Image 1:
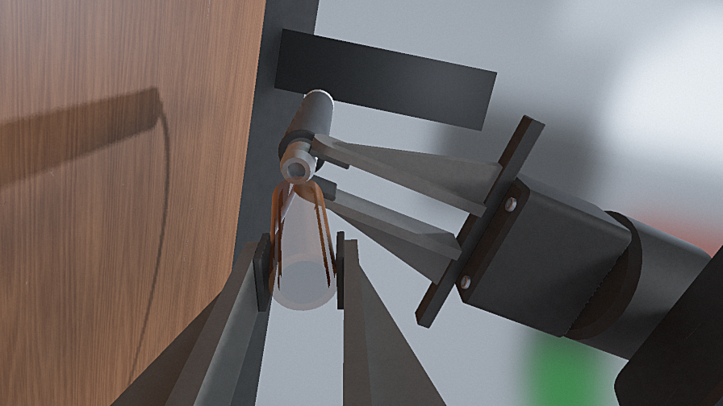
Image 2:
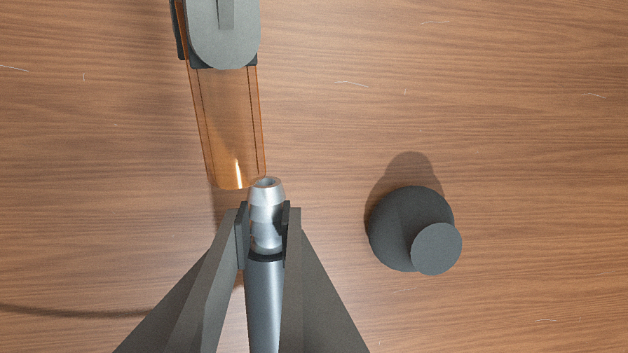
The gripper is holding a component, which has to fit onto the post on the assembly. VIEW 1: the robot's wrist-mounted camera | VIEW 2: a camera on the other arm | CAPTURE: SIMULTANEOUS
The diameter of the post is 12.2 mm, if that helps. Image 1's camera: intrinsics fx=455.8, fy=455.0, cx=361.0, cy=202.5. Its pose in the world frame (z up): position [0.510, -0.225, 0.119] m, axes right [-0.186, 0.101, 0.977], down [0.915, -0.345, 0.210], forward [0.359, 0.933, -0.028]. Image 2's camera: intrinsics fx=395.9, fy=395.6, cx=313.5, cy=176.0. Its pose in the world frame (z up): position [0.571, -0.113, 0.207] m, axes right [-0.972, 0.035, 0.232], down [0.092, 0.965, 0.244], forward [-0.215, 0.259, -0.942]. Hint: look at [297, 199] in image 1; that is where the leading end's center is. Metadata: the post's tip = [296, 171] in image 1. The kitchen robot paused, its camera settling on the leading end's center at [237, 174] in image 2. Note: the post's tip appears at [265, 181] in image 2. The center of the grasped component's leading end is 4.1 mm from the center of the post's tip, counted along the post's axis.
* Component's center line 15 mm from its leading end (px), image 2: [230, 126]
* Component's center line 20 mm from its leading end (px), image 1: [300, 228]
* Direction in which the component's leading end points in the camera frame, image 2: [0.02, 0.86, 0.51]
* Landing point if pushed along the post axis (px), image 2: [238, 187]

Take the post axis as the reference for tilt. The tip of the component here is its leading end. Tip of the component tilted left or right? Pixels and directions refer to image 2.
Right

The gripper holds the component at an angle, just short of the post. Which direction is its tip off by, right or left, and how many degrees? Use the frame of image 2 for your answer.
Right, 2.4 degrees
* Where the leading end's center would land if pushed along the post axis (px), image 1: [298, 195]
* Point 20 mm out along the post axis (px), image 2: [262, 117]

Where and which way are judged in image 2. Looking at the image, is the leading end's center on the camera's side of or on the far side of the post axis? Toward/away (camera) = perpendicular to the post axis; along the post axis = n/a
Camera's side

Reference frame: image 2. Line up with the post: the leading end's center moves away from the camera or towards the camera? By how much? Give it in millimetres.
2.6 mm away

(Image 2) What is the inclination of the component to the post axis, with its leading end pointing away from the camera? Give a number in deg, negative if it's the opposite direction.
8.1

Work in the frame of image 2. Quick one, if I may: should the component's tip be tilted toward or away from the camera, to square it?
Toward
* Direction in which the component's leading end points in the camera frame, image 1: [-0.16, -0.44, 0.89]

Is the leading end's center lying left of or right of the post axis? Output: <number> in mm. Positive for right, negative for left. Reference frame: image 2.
-8.2

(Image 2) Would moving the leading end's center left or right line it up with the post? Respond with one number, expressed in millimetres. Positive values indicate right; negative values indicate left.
8.2

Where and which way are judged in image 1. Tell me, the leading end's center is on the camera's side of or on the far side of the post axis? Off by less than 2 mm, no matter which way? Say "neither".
Far side

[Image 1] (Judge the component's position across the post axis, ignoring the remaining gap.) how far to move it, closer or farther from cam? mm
closer, 7.9 mm
